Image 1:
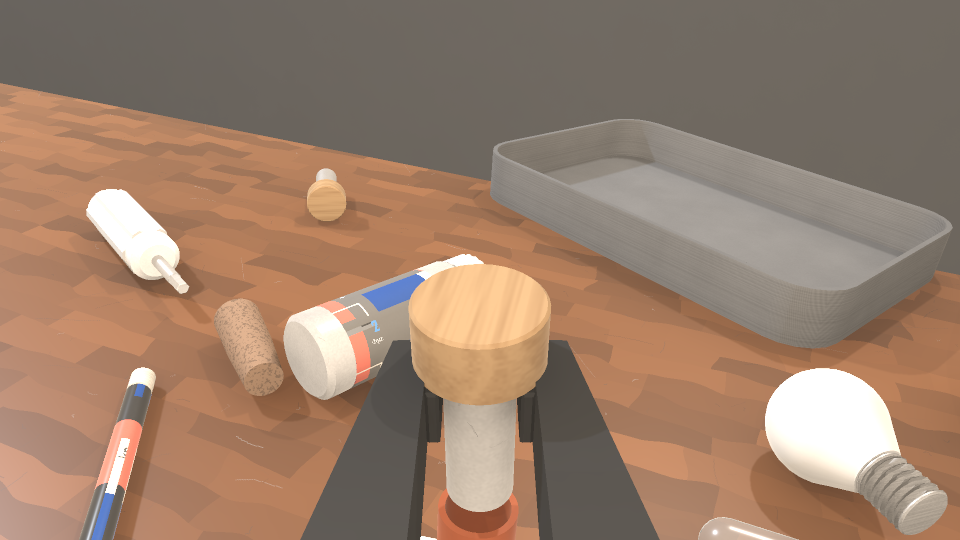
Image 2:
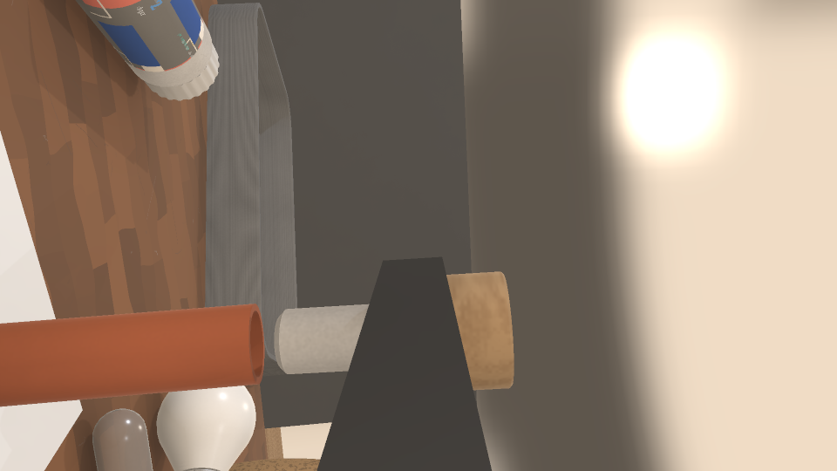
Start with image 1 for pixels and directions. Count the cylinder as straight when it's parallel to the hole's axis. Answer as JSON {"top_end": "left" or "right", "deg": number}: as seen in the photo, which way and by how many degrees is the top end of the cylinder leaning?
{"top_end": "left", "deg": 3}
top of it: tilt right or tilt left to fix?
right
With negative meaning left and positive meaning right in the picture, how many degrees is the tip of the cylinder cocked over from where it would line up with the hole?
3°
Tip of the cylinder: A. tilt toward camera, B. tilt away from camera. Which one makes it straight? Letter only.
A
